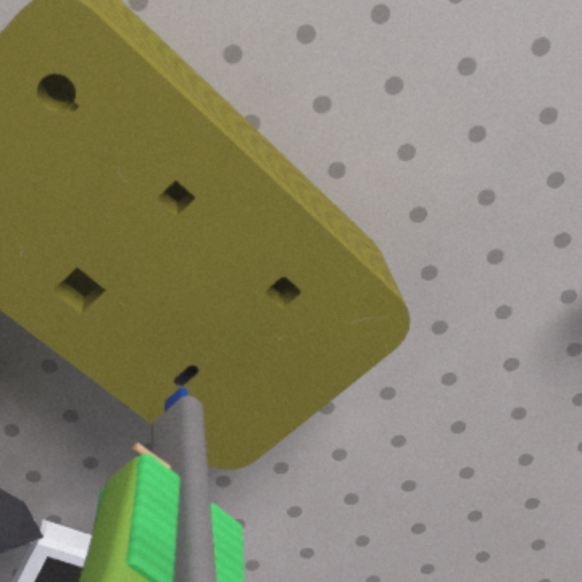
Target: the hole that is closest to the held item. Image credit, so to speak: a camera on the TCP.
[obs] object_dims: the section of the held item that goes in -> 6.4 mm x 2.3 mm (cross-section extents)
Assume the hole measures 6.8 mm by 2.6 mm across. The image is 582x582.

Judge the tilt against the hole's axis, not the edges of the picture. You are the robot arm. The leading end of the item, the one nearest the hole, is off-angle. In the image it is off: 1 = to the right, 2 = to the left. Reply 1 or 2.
2
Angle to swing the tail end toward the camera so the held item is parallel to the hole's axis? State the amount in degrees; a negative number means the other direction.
-1
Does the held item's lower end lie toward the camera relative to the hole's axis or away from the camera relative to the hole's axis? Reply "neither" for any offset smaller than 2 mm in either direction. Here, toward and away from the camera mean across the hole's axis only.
toward
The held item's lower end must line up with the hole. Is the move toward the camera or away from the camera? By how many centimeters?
away, 0.30 cm
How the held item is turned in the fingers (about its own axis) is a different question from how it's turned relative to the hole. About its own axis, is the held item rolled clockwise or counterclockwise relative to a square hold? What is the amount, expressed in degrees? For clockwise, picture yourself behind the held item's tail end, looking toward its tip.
0°
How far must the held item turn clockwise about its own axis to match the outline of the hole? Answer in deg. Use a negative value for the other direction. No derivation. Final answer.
0
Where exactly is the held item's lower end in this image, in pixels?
(176, 396)
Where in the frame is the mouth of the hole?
(186, 375)
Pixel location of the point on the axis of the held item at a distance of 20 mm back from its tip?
(178, 461)
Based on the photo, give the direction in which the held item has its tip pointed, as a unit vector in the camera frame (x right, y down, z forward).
[-0.07, -0.37, 0.93]
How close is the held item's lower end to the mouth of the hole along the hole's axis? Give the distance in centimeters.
1.17 cm
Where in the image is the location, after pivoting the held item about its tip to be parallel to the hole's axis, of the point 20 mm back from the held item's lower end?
(173, 461)
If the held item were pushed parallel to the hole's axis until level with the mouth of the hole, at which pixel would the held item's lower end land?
(177, 365)
